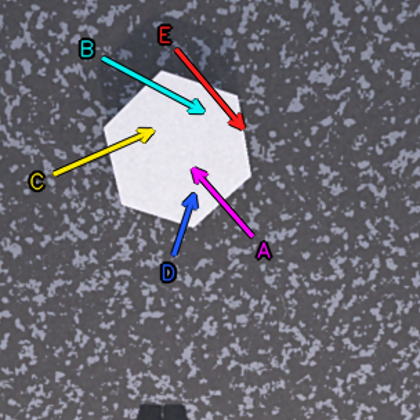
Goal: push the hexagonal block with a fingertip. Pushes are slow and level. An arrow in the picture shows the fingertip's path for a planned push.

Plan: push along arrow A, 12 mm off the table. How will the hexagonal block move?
It slides along with almost no turn.
